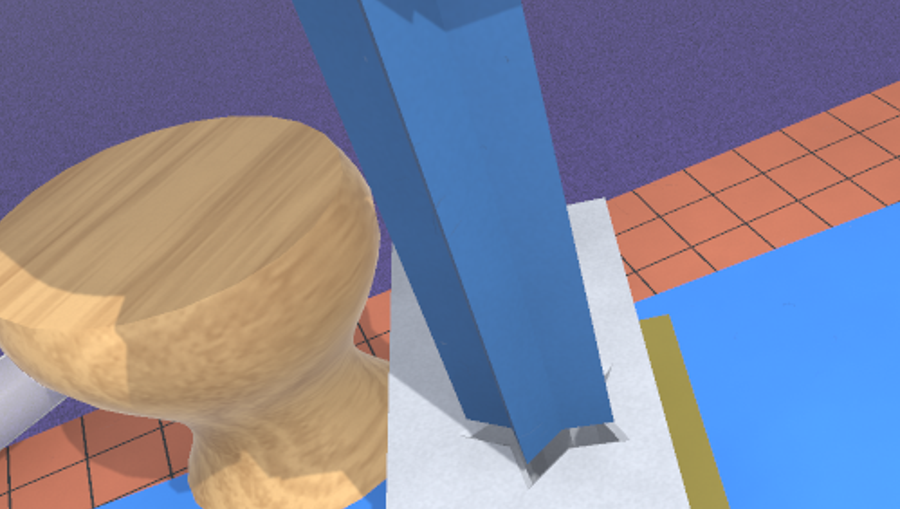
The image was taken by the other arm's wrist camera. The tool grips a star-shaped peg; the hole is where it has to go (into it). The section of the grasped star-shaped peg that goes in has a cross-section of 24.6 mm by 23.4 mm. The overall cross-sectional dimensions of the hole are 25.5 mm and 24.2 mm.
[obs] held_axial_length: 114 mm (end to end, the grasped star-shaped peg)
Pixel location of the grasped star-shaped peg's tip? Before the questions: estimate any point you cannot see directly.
(545, 405)
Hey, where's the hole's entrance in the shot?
(548, 415)
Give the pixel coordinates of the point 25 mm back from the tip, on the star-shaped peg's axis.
(508, 286)
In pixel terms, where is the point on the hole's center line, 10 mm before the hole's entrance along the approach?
(535, 373)
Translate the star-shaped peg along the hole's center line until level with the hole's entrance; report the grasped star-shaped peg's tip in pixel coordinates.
(548, 415)
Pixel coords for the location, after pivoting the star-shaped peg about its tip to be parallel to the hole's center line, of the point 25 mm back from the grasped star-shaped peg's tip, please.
(510, 285)
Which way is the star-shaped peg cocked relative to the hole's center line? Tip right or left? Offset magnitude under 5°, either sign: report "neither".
neither
